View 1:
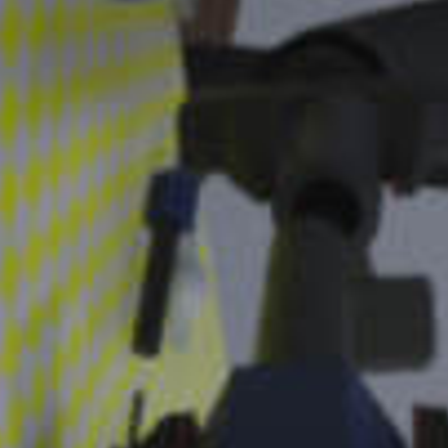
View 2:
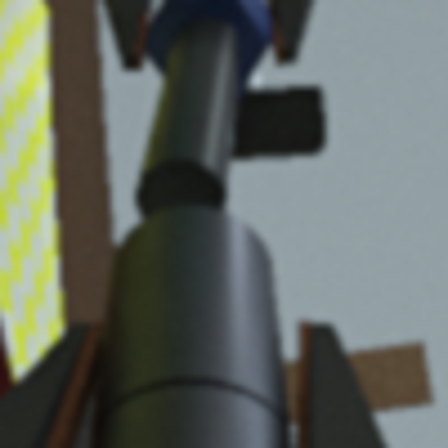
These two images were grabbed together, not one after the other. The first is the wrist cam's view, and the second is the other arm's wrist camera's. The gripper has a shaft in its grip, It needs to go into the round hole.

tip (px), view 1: [308, 253]

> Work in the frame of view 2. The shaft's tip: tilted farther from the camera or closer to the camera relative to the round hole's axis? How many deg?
1 degree farther
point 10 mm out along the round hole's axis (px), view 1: [323, 227]
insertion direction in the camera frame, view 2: [0.09, 0.60, -0.79]
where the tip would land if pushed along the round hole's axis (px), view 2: [178, 276]
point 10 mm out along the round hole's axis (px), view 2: [192, 244]

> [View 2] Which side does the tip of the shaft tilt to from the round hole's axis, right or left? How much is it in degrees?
3 degrees left
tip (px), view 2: [180, 200]
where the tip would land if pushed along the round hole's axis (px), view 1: [317, 215]
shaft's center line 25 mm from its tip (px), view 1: [305, 302]
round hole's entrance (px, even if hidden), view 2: [191, 278]
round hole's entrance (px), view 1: [326, 212]

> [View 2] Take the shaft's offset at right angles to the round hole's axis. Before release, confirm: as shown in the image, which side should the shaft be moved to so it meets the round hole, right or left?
Right

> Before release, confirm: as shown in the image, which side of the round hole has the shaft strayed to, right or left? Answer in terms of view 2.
Left
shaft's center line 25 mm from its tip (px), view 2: [190, 137]
